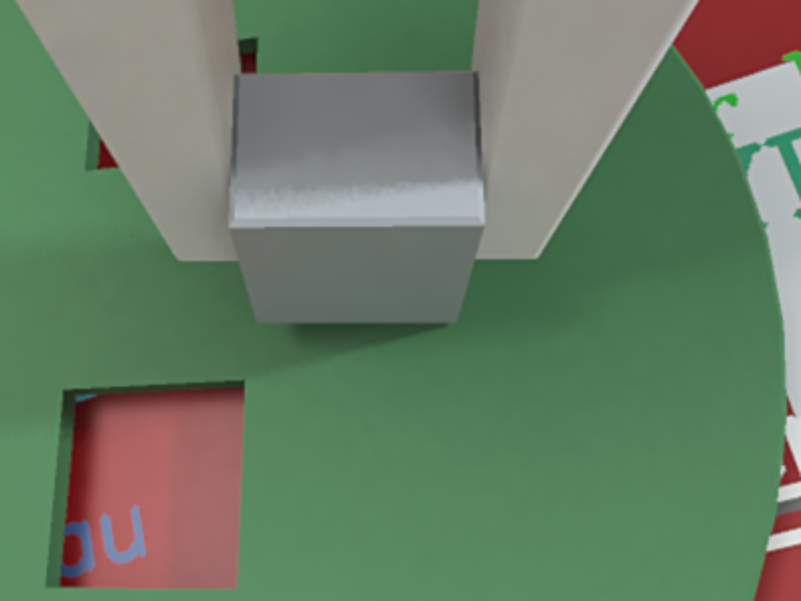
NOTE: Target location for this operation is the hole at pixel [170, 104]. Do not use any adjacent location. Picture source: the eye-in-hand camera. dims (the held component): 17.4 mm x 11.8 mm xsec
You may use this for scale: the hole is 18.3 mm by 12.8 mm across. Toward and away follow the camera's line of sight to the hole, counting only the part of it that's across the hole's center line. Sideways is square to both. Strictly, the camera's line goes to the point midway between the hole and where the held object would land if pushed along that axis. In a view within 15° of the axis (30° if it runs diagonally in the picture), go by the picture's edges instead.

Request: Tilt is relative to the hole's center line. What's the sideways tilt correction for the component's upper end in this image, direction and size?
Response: Left, 11°

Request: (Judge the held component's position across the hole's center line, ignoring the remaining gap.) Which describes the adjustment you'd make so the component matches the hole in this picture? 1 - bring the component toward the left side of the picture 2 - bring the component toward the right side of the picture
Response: 1

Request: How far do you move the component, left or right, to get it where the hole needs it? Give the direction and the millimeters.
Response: 4.6 mm left

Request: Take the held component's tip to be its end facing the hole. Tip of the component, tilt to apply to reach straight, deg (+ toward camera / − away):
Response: 8°

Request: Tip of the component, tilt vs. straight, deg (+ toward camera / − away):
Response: -8°

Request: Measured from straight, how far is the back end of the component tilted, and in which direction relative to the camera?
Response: 8°, toward the camera

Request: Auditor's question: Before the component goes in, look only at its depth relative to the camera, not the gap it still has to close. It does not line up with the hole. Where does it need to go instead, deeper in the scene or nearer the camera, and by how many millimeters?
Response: Deeper in the scene, 27.7 mm
